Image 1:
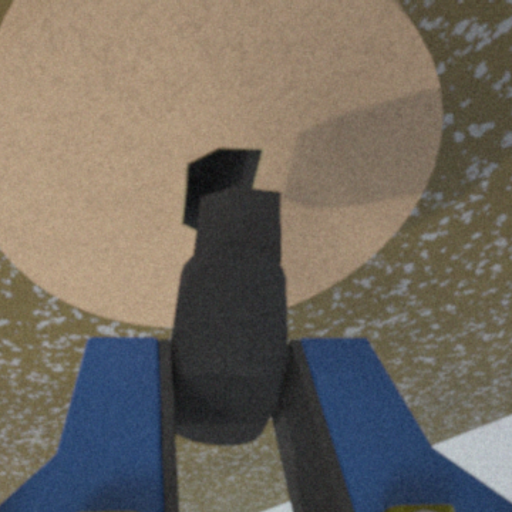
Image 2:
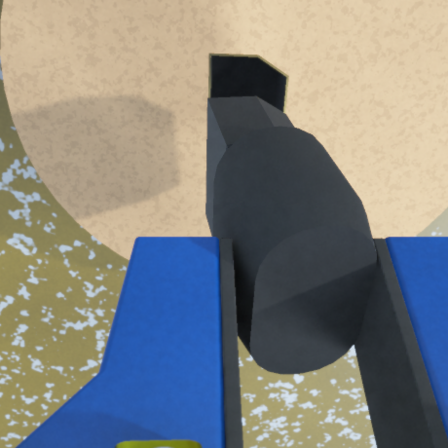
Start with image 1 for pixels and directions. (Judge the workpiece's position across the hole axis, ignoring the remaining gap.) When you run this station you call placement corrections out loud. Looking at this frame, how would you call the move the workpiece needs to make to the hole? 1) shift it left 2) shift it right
1
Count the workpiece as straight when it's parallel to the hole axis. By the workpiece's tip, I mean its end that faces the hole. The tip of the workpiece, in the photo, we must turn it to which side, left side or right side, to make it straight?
left
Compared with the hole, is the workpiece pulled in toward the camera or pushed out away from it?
Pulled in
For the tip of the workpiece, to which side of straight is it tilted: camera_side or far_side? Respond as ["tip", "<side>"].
["tip", "far_side"]
